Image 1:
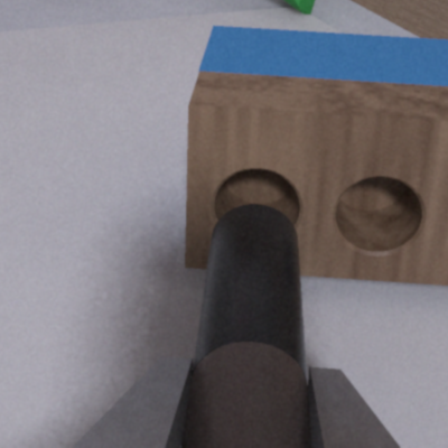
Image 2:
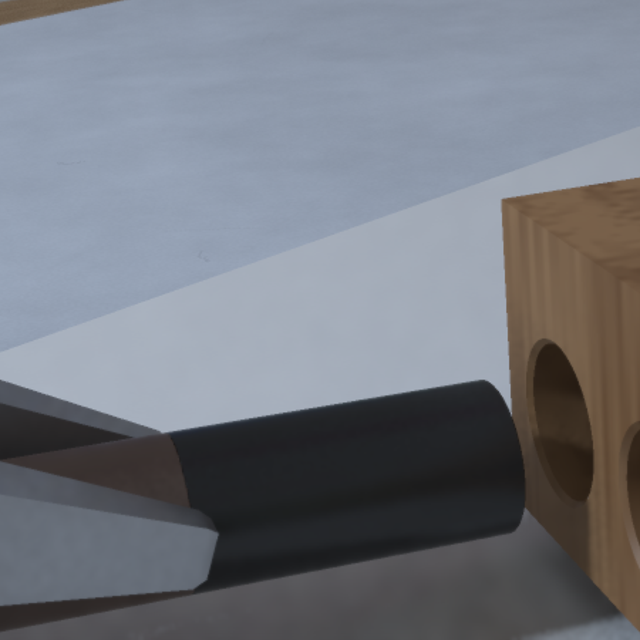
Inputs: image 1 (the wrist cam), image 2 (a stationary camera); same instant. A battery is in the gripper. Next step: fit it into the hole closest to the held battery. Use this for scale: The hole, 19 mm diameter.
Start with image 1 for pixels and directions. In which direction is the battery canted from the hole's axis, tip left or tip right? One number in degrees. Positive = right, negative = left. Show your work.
Tip at [254, 241]
30 mm back along its center line: [250, 348]
If it were straight, that would be at [247, 351]
The difference has a component of 3.1 px right
At about 5.98 px/mm, that's 3.1 / 5.98 = 0.5 mm
Its back end leans asin(0.5 / 30) = 1° that way, so its tip points left
Final answer: -1
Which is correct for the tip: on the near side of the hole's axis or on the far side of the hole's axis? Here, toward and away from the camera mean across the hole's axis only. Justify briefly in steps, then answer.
Image 1: tip at [254, 241], hole at [256, 208]
Image 2: tip at [497, 455], hole at [558, 423]
Let g be the gap along the axis, d the offset away from image 1's camera, and s the offset to the right in image 1
s ≈ 0.0 mm
In image 1 it looks 6.6 mm out along the axis: 0.55 g + 0.84 d = 6.6
In image 2 it looks 7.8 mm out along the axis: 0.94 g + 0.15 d - 0.31 s = 7.8
Solving: g = 7.9 mm, d = 2.7 mm
Final answer: far side
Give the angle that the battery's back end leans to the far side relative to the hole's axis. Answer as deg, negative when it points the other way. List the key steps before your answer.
If it were straight, the battery would be seen about 36° from end-on
It's seen about 35° from end-on
Its back end leans 36 - 35 = 1° to the near side, so its tip points to the far side
Final answer: -1
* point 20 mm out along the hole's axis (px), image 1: [252, 268]
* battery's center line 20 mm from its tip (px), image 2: [335, 484]
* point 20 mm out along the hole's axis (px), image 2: [398, 453]
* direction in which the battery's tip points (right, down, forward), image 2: [0.96, -0.13, 0.26]
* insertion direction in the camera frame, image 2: [0.96, -0.15, 0.24]
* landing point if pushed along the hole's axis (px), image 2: [559, 443]
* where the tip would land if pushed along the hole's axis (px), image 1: [256, 219]
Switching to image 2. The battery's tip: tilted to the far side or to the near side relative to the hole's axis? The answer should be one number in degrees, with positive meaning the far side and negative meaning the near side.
1
